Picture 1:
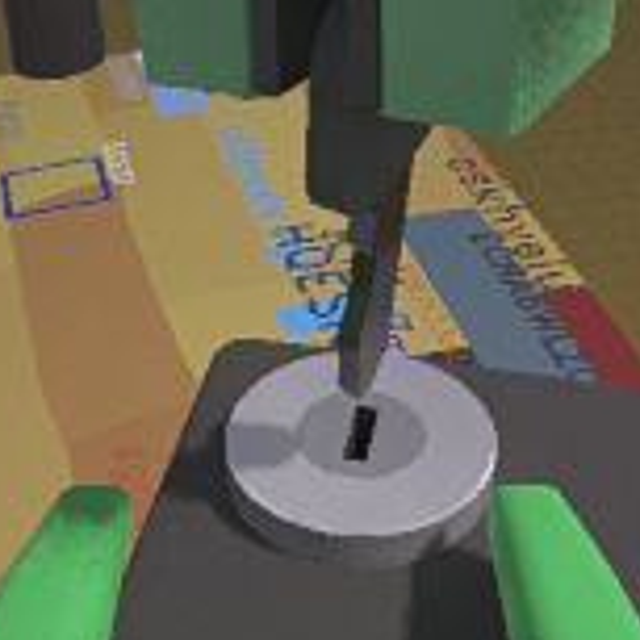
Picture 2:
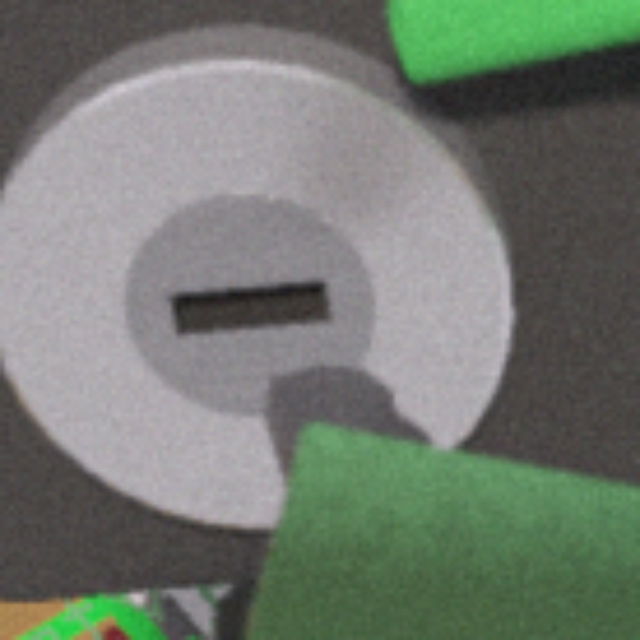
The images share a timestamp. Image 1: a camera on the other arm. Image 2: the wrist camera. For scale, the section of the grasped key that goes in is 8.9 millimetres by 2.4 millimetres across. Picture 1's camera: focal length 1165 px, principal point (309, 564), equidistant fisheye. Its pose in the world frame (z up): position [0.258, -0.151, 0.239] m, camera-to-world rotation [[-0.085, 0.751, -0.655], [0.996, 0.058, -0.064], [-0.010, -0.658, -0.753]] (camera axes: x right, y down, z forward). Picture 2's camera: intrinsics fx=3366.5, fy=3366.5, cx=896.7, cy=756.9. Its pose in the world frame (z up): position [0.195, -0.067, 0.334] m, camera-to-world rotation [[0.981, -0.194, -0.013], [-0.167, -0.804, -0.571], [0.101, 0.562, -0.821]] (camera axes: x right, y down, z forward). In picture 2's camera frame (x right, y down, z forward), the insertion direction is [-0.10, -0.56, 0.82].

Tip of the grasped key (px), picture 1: (356, 387)
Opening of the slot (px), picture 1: (361, 433)
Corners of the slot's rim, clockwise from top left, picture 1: (355, 405), (379, 408), (366, 462), (341, 459)
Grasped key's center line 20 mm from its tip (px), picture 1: (372, 249)
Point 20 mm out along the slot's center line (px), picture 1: (365, 289)
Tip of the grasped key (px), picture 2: (339, 386)
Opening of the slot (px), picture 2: (250, 307)
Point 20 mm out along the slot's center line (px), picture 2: (230, 472)
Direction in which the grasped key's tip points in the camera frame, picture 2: [-0.27, -0.46, 0.84]
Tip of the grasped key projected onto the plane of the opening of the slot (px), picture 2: (345, 294)
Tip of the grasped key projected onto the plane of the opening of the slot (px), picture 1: (354, 467)

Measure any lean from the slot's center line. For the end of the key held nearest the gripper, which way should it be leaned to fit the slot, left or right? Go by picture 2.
left

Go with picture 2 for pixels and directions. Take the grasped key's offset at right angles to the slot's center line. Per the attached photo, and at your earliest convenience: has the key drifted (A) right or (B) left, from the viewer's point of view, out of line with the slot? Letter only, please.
A

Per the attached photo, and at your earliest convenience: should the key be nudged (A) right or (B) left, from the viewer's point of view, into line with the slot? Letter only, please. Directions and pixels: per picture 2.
B

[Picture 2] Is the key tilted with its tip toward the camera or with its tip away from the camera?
It's tilted 7.3° with its tip away from the camera.

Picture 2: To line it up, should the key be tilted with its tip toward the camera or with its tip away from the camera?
Tilt it 7.3° with its tip toward the camera.

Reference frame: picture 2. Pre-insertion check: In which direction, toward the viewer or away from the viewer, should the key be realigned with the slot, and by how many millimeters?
Away from the viewer, 2 mm

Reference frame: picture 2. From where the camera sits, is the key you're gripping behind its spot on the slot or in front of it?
In front

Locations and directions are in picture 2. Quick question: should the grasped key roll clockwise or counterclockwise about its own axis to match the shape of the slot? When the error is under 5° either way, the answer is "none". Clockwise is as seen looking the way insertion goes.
Counterclockwise

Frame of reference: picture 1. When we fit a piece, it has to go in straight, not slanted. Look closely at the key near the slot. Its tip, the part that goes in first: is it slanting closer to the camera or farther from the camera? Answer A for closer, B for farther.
B
